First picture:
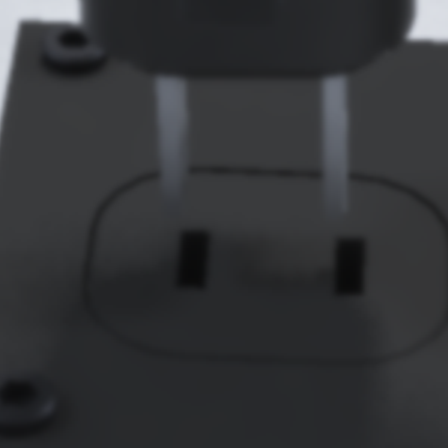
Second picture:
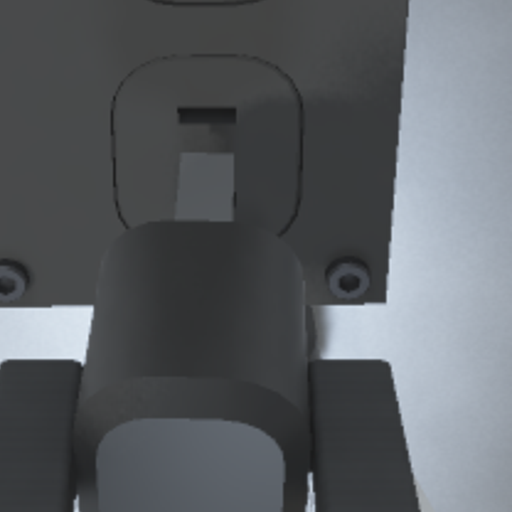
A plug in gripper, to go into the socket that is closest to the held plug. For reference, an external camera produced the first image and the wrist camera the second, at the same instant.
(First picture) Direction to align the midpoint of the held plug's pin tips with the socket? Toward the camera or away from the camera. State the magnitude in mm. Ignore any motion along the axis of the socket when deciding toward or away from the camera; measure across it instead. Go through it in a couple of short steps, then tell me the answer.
The first picture: tip at (255, 198), socket at (271, 262)
The second picture: tip at (207, 198), socket at (207, 158)
Let g be the gap along the axis, d the offset away from the first picture's camera, and s the offset to the right in the first picture
s ≈ -1.5 mm
In the first picture it looks 5.0 mm out along the axis: 0.76 g + 0.65 d = 5.0
In the second picture it looks -0.1 mm across the axis (right is positive): -1.0 d - 0.01 s = -0.1
Solving: g = 6.5 mm, d = 0.1 mm
Final answer: 0.1 mm toward
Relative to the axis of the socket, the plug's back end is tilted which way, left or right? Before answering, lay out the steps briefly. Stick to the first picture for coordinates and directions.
Tip at (255, 198)
10 mm back along its center line: (253, 94)
If it were straight, that would be at (260, 98)
The difference has a component of 7.0 px left
At about 12.87 px/mm, that's 7.0 / 12.87 = 0.5 mm
Its back end leans asin(0.5 / 10) = 3° that way, so its tip points right
Final answer: Left
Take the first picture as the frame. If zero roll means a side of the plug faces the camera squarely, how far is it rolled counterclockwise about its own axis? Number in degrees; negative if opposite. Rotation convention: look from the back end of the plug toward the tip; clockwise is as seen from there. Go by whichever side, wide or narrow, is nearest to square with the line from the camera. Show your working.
Across its tip, its midline runs from (166, 197) to (345, 199)
Square to the camera, that would run from (166, 201) to (344, 195)
So it's rolled about 4° clockwise
Final answer: -4
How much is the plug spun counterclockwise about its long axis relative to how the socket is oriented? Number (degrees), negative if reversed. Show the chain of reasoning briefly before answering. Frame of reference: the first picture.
Across its tip, its midline runs from (166, 197) to (345, 199)
Matched to the socket, that would run from (166, 198) to (345, 198)
So it's rolled about 1° clockwise
Final answer: -1
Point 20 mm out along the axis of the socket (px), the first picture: (280, 64)
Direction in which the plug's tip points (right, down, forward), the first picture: [-0.02, 0.85, 0.53]
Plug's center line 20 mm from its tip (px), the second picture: (200, 316)
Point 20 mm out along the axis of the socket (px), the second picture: (209, 258)
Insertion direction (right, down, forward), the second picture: [0.00, -0.44, 0.90]
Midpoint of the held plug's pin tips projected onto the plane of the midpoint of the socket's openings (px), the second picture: (207, 168)
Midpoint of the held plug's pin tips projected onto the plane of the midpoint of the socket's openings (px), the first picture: (253, 261)
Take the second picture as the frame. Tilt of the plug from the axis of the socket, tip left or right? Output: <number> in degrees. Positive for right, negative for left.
3
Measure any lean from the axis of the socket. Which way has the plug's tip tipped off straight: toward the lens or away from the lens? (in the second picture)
Toward the lens, by 3°.
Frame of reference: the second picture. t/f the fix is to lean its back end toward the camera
true
